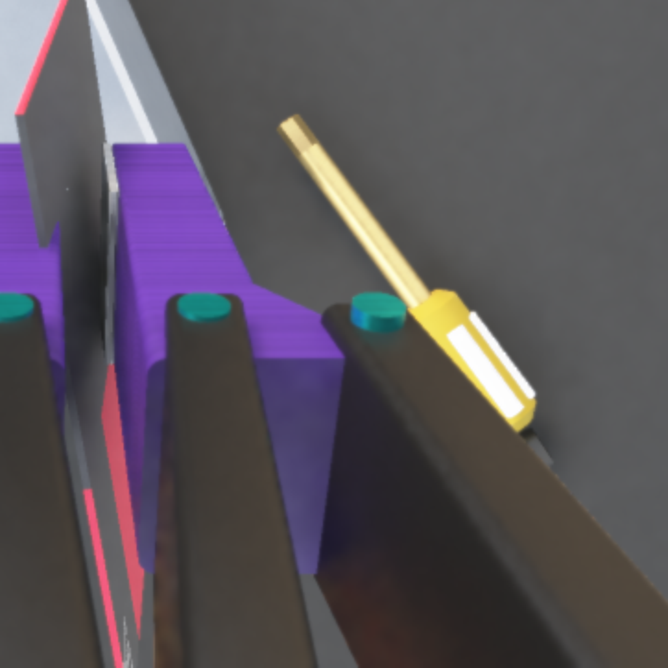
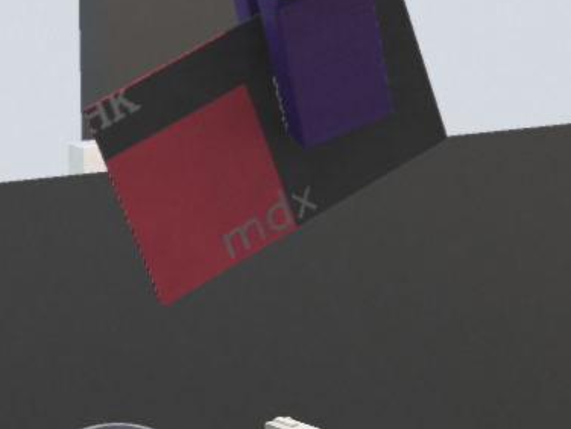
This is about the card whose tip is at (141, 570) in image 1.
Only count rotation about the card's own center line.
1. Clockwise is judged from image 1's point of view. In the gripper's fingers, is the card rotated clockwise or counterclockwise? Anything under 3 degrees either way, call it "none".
clockwise
